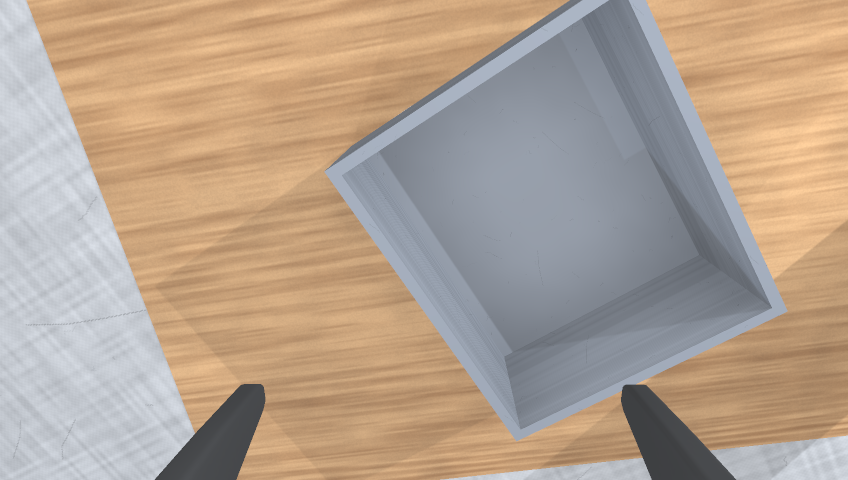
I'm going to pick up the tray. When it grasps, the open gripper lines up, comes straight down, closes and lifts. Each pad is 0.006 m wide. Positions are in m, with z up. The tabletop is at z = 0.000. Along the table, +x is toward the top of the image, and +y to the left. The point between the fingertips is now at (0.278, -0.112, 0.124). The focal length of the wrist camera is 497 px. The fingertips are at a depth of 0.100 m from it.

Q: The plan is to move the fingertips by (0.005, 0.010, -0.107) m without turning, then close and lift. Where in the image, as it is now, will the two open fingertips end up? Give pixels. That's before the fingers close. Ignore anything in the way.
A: (327, 217) and (505, 216)

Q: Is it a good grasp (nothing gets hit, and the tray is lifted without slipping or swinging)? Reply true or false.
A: true
